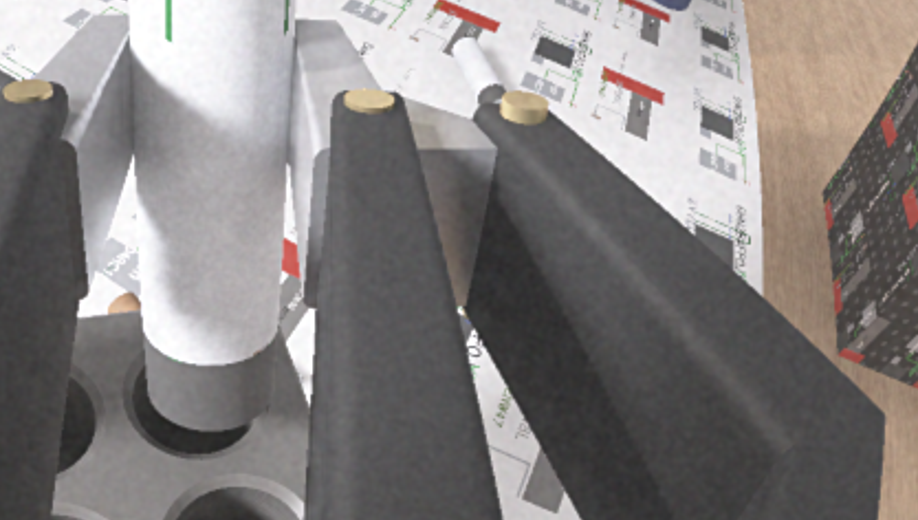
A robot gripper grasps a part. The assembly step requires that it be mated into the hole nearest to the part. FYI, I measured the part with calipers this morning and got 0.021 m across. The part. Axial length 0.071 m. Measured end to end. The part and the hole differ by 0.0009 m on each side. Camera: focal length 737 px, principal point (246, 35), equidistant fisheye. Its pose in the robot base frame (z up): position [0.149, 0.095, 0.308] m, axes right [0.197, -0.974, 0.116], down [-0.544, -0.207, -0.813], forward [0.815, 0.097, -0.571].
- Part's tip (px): (210, 387)
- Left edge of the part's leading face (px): (148, 381)
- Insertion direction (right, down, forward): [-0.12, 0.81, 0.57]
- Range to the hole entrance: 13.6 cm
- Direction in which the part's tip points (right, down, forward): [-0.03, 0.95, 0.31]
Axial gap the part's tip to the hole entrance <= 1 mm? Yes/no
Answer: No
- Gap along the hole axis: 8.4 mm
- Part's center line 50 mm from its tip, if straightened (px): (245, 188)
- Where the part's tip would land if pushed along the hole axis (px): (206, 407)
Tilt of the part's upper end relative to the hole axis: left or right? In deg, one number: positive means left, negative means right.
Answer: 7
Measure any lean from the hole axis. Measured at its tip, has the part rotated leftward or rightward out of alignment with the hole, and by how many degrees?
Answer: Rightward, 7°
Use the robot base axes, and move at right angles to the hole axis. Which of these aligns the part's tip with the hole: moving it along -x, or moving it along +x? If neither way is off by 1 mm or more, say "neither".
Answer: +x
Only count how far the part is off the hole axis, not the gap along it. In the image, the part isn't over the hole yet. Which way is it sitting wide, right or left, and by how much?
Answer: Right, 2.2 mm
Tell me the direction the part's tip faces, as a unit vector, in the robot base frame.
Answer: [-0.27, -0.14, -0.95]
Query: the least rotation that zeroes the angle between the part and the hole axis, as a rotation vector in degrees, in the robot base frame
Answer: [8, -16, 0]
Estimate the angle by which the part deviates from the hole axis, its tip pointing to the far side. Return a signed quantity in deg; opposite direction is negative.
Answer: -17
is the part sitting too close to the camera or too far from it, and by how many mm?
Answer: too close to the camera, 2.6 mm
